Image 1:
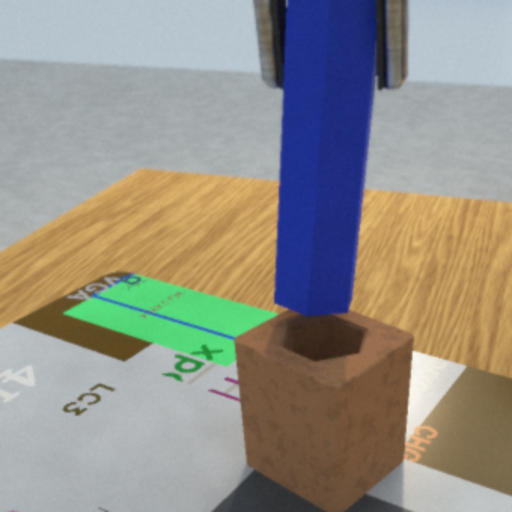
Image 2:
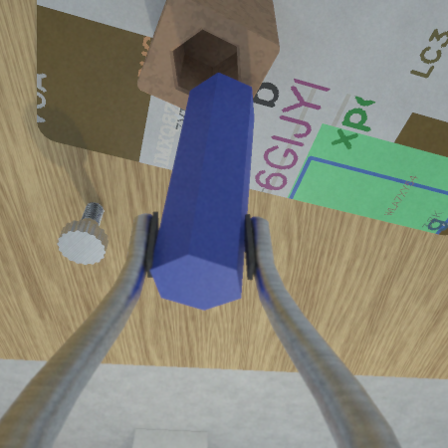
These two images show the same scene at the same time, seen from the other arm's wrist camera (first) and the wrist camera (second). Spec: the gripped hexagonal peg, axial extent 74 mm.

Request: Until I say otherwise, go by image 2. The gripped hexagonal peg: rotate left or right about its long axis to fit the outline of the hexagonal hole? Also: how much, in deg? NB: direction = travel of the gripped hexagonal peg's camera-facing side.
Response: Right, 2 degrees

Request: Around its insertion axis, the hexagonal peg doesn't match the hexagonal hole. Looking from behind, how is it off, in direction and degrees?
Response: Counter-clockwise by 2°

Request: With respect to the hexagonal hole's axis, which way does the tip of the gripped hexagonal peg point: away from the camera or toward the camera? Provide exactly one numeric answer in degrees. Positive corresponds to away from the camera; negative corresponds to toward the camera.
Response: -8

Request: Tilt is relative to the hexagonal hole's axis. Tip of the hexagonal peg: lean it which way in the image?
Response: Left

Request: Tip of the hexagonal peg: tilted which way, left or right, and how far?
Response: 3° to the right

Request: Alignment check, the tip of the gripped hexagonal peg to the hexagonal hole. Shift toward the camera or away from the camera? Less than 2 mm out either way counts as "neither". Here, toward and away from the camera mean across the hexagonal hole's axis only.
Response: Toward

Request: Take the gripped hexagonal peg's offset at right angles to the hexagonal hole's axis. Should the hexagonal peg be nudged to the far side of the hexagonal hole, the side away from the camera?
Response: No

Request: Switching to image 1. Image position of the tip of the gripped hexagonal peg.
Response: [314, 300]

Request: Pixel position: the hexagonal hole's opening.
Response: [324, 337]

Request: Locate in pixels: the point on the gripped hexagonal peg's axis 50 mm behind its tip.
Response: [328, 106]

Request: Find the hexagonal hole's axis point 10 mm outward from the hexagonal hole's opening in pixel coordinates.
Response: [323, 304]

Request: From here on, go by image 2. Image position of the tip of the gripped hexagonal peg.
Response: [222, 104]

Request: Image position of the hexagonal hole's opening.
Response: [206, 68]

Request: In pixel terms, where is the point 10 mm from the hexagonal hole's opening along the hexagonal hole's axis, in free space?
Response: [204, 81]

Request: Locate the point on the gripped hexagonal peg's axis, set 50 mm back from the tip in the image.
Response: [207, 211]

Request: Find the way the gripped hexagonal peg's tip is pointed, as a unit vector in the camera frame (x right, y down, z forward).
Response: [0.09, -0.78, 0.62]

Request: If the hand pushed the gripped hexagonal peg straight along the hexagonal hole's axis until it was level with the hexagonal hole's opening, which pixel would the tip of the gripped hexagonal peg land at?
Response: [223, 97]

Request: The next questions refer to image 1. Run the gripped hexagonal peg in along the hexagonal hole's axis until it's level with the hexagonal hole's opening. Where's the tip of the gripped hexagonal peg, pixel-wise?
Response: [314, 317]

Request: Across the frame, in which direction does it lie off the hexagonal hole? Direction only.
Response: left

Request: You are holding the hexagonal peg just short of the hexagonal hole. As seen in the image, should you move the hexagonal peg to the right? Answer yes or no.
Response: Yes

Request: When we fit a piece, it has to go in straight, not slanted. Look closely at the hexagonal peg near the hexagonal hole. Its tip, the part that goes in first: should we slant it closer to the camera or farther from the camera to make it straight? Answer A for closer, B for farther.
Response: B

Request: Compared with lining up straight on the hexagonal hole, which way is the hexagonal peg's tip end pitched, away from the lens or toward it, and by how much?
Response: Toward the lens, 6°

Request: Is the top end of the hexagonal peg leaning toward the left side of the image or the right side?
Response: Right side

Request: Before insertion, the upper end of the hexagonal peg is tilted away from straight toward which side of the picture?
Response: Right
